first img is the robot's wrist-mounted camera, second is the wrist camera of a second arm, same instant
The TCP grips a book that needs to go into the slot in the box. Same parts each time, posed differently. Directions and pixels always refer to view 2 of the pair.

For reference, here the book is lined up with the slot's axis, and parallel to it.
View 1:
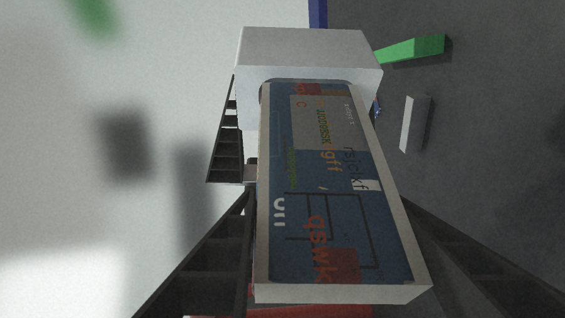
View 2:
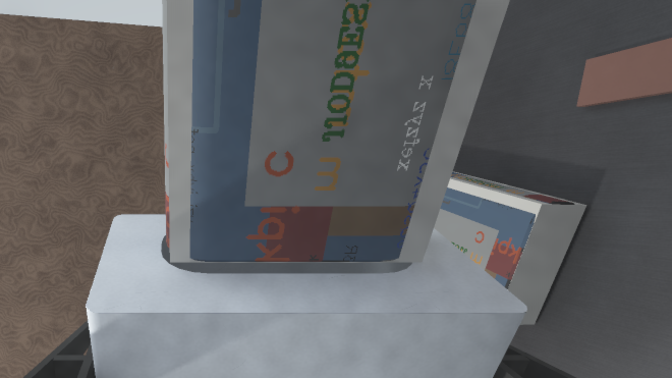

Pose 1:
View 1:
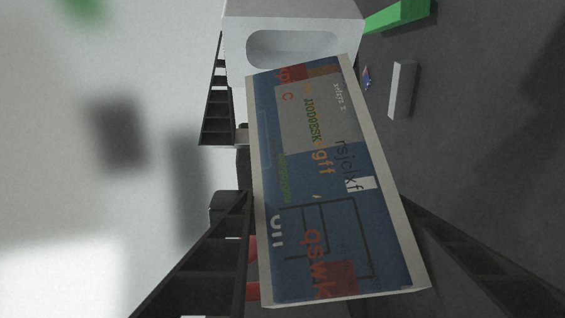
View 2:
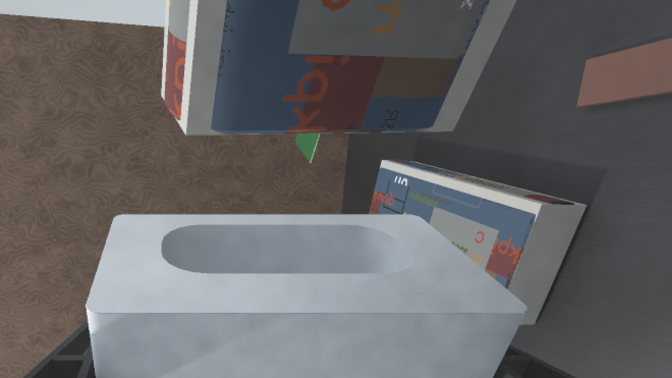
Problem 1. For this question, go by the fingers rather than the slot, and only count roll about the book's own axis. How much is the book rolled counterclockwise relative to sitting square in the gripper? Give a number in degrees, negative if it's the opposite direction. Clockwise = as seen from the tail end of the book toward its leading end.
+13

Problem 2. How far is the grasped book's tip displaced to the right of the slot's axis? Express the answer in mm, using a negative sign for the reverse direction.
+0.1

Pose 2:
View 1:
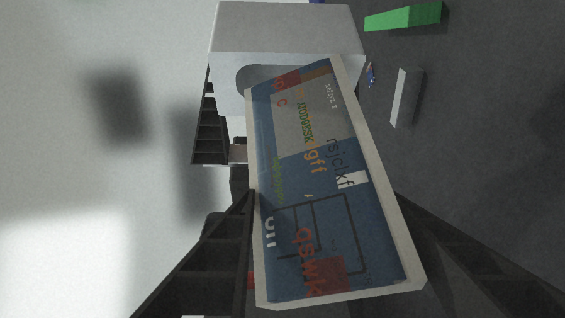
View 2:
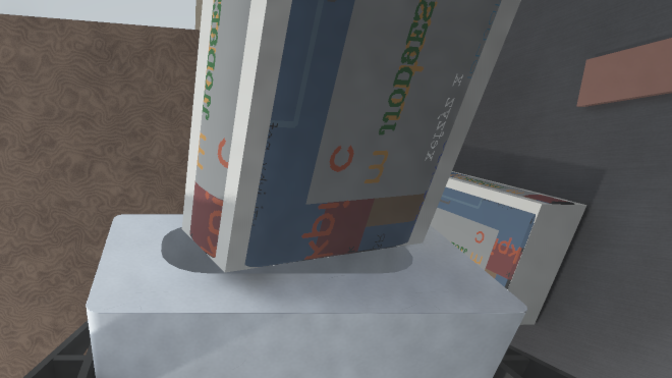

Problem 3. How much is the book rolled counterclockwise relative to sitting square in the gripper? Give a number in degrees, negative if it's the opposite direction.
+23

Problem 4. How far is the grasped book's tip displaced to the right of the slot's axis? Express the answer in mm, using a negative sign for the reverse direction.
+4.3
